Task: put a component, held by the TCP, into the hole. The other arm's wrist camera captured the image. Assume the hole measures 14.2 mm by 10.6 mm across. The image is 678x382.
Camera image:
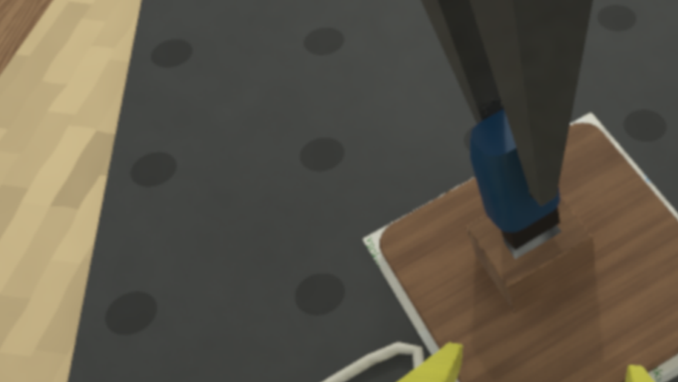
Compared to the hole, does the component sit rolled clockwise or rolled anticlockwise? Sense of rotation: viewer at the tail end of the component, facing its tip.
Anticlockwise
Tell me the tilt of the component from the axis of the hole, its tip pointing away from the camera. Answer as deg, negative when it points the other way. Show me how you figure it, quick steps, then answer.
Tip at (527, 224)
30 mm back along its center line: (509, 140)
If it were straight, that would be at (512, 151)
The difference has a component of 11.8 px further from the camera
At about 3.59 px/mm, that's 11.8 / 3.59 = 3.3 mm
Its tail end leans asin(3.3 / 30) = 6° that way, so its tip points nearer to the camera
=> -6
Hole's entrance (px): (528, 230)
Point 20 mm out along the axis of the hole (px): (519, 185)
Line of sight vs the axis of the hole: 33°
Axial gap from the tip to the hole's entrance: 2.9 mm
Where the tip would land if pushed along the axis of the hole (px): (528, 230)
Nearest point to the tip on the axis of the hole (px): (527, 224)
